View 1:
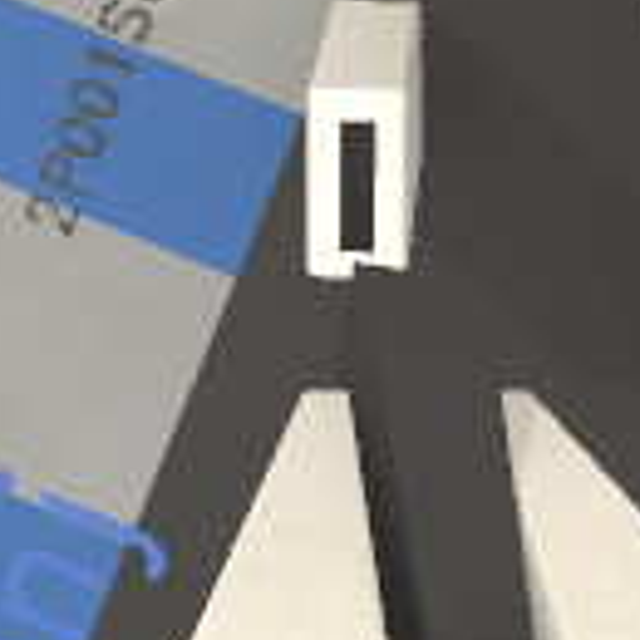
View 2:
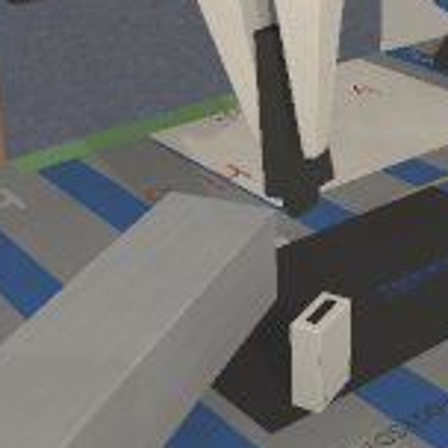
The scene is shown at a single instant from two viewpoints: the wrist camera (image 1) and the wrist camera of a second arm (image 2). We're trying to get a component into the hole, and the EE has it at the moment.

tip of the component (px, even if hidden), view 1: (393, 330)
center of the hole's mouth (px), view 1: (357, 186)
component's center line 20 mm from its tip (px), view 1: (420, 476)
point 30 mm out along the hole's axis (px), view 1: (323, 356)
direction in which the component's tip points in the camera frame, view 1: [0.01, -0.20, 0.98]
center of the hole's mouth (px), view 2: (321, 311)
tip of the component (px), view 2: (304, 211)
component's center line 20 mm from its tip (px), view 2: (292, 129)
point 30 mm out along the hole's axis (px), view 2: (321, 199)
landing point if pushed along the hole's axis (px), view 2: (304, 306)
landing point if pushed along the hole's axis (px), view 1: (412, 188)

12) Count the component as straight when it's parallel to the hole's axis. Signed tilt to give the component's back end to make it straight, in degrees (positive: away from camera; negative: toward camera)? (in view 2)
-3°

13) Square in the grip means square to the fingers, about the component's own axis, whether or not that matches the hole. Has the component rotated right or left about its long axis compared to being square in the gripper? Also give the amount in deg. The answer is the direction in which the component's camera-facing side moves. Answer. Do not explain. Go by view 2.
10° left

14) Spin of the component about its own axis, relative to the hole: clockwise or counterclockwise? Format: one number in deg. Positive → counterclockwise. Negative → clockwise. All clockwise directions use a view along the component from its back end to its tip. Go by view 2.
-10

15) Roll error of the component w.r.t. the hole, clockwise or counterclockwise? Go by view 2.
clockwise

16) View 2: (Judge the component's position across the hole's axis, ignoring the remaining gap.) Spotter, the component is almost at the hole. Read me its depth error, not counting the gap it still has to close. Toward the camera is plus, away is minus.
-2.1 mm

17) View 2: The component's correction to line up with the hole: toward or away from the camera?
Toward

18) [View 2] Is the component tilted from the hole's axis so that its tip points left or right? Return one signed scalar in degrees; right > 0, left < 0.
7

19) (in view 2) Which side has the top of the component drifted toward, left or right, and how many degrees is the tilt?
Left, 7°

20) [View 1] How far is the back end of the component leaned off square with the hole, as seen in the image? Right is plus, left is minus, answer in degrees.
8°

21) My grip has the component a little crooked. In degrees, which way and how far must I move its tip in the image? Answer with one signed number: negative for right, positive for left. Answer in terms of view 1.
-8°
